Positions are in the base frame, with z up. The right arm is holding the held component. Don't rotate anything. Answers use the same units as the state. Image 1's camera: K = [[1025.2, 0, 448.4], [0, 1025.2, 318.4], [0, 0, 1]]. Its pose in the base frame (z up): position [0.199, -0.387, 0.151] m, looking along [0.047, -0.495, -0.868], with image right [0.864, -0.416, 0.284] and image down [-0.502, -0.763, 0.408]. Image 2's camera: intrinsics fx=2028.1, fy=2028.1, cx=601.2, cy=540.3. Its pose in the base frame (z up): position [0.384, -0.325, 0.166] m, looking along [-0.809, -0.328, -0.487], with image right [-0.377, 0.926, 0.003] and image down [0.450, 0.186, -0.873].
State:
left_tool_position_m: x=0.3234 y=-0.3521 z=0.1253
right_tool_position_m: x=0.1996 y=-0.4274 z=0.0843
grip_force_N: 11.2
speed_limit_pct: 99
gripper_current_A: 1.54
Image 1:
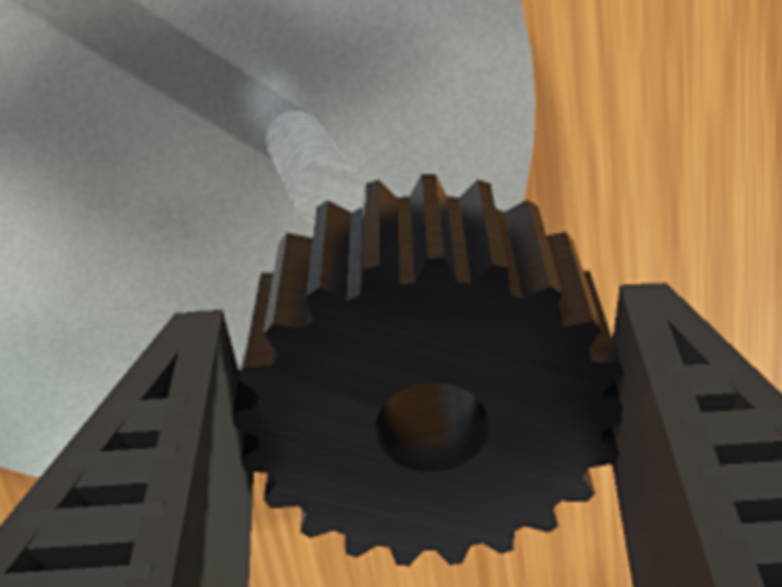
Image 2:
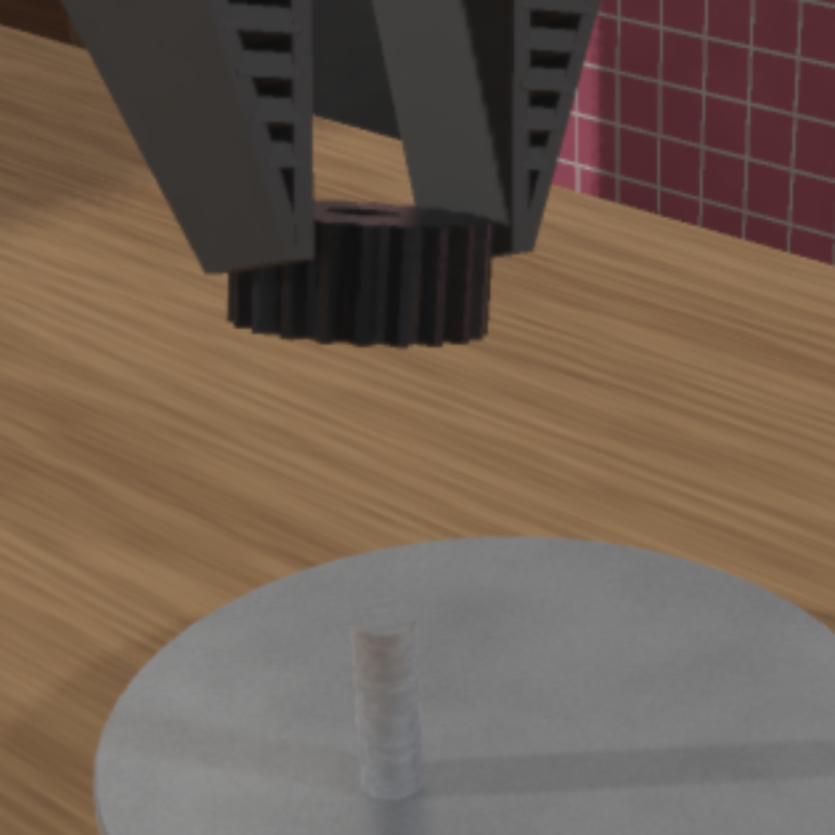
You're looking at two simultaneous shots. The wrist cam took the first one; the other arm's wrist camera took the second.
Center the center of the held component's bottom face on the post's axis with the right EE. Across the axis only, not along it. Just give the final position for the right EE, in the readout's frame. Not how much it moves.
x=0.1985 y=-0.4269 z=0.0843

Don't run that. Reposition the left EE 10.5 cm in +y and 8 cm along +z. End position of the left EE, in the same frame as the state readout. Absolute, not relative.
x=0.3234 y=-0.2471 z=0.2053
